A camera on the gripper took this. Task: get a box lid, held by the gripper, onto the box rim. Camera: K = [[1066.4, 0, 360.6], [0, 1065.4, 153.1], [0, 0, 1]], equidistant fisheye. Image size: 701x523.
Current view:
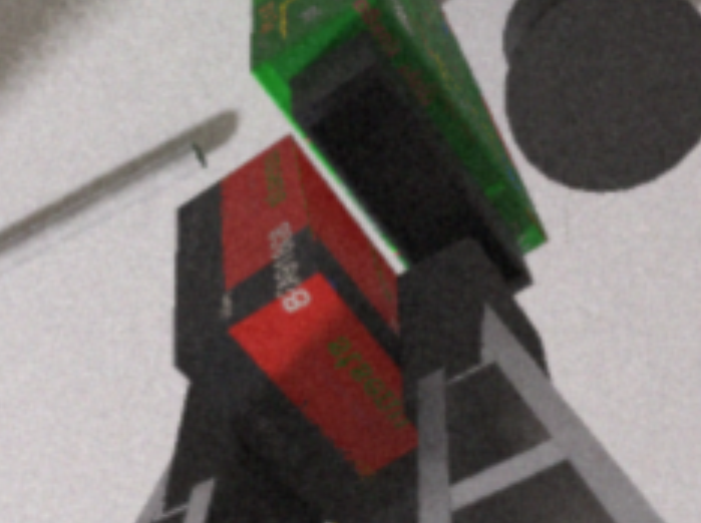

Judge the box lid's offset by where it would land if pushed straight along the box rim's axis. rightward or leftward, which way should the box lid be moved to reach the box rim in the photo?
rightward

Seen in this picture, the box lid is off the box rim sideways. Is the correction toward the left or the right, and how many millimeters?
Toward the right, 12.4 mm

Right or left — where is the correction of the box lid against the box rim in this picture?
Right

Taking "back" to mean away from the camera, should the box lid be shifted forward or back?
forward

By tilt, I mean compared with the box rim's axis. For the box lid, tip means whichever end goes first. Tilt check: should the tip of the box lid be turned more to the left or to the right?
right

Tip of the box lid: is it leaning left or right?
Left.

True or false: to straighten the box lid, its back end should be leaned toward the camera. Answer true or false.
false

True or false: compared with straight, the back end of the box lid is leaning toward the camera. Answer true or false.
true
